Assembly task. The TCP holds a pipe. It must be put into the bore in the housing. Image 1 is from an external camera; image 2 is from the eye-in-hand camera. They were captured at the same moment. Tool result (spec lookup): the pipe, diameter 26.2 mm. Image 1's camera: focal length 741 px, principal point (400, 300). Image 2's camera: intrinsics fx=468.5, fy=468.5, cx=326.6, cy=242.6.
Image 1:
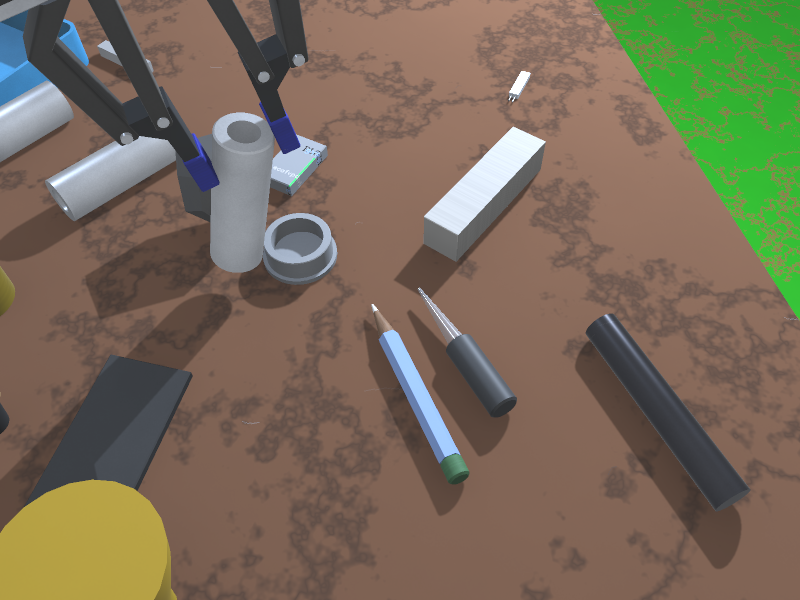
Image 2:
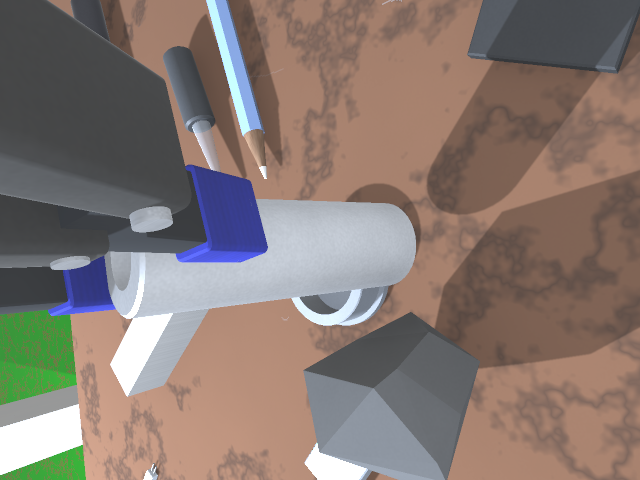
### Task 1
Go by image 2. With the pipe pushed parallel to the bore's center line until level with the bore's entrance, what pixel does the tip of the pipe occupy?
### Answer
(392, 243)
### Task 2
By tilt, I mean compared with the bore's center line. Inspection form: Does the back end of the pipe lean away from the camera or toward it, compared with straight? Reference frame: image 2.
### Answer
The back end leans 13.0° away from the camera.
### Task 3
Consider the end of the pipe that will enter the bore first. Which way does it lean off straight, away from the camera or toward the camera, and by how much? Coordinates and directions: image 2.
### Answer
Toward the camera, 13.0°
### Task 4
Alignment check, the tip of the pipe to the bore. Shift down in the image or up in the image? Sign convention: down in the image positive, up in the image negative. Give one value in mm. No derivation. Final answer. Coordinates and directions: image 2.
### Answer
8.6
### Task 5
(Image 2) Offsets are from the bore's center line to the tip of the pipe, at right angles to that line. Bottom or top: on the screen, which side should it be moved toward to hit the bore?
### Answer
bottom
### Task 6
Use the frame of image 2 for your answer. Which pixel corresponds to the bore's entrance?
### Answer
(321, 277)
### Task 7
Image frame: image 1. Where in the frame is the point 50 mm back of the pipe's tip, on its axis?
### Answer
(241, 182)
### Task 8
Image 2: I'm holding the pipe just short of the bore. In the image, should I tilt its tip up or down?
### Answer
Up
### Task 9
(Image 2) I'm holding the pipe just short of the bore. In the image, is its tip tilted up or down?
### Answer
Down
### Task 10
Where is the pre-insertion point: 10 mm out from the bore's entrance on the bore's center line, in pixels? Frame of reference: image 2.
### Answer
(304, 279)
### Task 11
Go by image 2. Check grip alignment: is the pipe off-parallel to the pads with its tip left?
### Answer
no
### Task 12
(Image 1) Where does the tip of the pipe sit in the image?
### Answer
(236, 252)
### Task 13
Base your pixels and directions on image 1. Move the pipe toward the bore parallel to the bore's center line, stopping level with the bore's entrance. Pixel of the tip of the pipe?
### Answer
(238, 259)
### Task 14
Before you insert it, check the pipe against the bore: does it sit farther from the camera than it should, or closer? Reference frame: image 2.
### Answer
Closer
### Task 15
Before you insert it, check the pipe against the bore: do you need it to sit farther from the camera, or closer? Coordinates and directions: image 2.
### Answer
Farther
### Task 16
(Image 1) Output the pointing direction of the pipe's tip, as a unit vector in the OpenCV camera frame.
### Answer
[-0.21, 0.59, 0.78]
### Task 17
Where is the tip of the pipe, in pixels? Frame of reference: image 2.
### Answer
(383, 244)
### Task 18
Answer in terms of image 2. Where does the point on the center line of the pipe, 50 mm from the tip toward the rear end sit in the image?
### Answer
(245, 250)
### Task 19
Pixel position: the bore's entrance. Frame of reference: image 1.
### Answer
(297, 237)
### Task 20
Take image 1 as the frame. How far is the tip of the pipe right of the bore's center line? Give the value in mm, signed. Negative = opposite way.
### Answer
-31.7
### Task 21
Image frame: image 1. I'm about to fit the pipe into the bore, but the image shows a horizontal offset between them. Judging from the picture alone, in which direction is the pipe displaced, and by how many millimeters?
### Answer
Left, 31.7 mm.
